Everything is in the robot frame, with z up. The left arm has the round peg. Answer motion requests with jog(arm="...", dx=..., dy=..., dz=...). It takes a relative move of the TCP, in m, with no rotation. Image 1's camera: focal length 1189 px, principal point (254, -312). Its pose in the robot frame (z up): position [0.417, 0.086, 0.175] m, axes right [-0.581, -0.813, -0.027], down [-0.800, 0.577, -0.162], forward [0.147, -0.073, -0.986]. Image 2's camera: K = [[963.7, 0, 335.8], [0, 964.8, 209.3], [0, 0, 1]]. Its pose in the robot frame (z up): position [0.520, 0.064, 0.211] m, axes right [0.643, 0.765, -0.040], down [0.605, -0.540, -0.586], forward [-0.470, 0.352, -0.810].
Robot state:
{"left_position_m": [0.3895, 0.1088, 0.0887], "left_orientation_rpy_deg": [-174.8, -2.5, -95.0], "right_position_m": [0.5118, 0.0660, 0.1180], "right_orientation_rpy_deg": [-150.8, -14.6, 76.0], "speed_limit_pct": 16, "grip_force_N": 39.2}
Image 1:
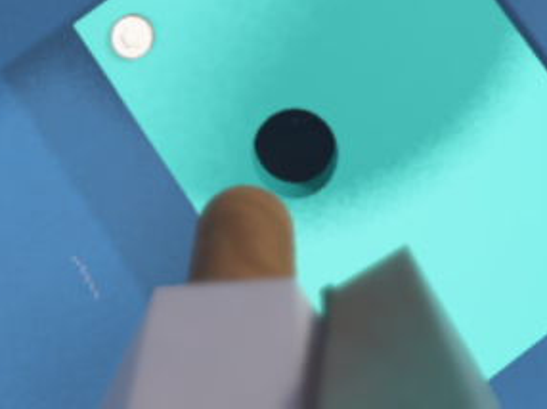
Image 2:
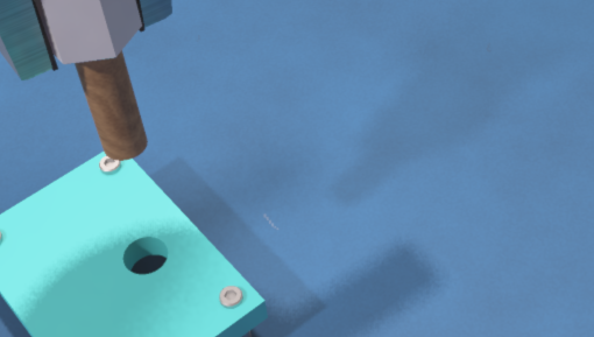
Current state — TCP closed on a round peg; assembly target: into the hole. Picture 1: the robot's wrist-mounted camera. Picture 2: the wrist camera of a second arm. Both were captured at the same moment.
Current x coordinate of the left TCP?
0.3895

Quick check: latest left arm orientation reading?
[-174.8, -2.5, -95.0]

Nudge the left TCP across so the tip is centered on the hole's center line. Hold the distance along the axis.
jog(arm="left", dx=-0.0045, dy=-0.0026, dz=0.0000)

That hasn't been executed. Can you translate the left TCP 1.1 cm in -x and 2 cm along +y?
jog(arm="left", dx=-0.0110, dy=0.0200, dz=0.0000)
